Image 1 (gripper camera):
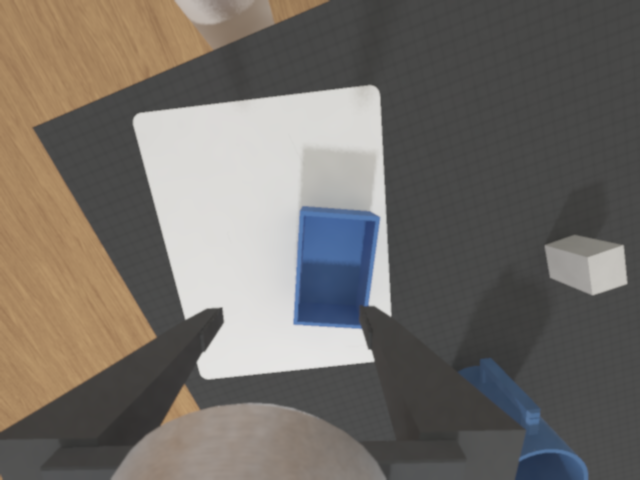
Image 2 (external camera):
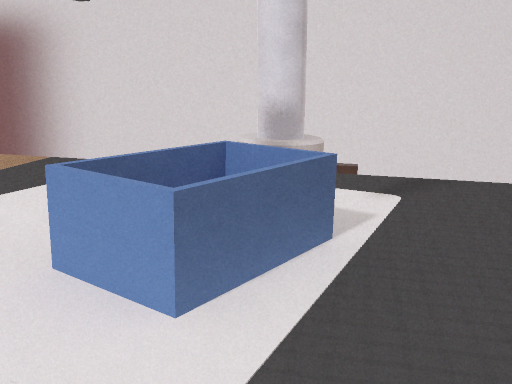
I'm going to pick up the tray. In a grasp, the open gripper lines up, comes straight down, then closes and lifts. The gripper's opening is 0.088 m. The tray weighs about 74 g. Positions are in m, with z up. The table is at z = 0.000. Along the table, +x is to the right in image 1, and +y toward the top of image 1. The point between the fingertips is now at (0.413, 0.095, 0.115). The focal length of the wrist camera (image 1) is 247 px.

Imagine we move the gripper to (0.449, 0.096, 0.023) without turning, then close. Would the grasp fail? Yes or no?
No

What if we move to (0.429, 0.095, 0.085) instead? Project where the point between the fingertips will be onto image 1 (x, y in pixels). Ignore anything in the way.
(316, 293)

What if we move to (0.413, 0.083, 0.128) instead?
(290, 342)

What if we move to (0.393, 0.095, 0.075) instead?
(271, 287)

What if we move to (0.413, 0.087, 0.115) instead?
(292, 325)

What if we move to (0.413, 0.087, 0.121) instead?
(291, 330)

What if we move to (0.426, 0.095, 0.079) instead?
(312, 289)

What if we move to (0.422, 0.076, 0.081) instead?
(308, 312)

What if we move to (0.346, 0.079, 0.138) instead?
(172, 361)
